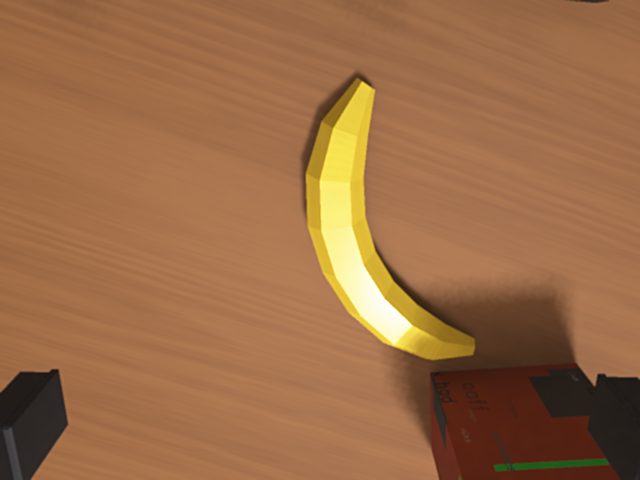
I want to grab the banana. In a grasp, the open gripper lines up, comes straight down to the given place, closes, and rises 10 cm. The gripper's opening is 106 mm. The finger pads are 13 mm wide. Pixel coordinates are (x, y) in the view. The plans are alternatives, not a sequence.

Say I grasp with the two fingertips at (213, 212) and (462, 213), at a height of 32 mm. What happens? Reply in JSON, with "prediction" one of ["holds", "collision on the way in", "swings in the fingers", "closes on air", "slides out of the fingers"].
{"prediction": "closes on air"}

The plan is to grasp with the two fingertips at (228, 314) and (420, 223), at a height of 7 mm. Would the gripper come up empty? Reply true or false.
false

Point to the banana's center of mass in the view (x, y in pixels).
(366, 253)

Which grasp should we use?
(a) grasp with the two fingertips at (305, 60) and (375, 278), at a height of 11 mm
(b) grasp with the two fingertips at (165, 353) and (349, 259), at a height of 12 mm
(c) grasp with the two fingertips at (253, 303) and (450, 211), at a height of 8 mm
(c)
